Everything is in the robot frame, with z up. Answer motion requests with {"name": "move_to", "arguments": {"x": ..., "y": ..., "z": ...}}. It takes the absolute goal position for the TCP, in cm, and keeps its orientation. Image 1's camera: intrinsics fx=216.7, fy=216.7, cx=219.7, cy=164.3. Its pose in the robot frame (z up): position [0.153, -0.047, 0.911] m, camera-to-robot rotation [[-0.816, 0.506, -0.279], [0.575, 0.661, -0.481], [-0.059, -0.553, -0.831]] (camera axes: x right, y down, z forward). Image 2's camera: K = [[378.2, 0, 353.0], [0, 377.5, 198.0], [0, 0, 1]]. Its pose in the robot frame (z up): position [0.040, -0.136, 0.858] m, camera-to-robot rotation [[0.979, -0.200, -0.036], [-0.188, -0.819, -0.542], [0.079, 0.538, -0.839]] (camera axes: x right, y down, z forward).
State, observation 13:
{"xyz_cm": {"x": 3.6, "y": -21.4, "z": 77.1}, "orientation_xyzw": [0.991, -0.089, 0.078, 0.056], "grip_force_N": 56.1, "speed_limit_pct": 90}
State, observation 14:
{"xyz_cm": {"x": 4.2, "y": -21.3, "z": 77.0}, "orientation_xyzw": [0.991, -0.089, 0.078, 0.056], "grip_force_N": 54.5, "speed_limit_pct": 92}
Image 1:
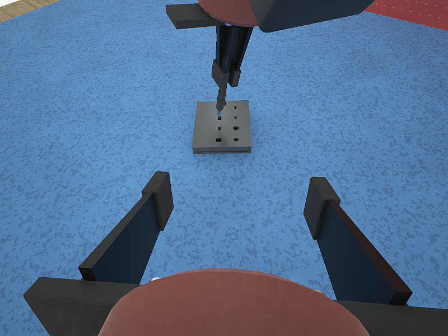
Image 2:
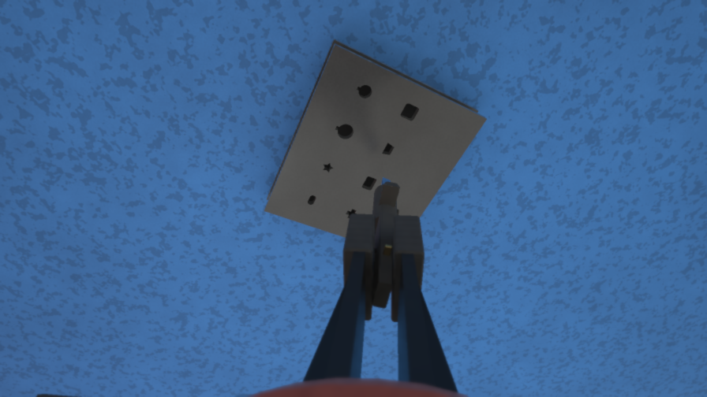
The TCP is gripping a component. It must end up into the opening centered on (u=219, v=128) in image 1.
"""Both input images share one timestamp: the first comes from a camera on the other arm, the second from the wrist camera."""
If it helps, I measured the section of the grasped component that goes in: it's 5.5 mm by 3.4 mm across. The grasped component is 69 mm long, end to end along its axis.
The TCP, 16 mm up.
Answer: {"name": "move_to", "arguments": {"x": 4.2, "y": -21.3, "z": 78.6}}

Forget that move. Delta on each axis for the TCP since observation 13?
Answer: {"x": 0.6, "y": 0.1, "z": -0.1}
